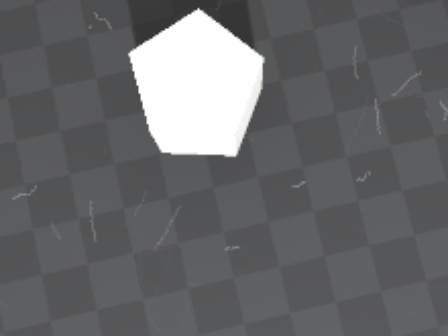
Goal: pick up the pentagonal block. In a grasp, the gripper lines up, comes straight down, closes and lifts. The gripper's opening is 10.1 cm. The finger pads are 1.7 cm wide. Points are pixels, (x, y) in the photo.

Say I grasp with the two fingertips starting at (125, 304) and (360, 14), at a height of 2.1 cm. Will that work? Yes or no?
No
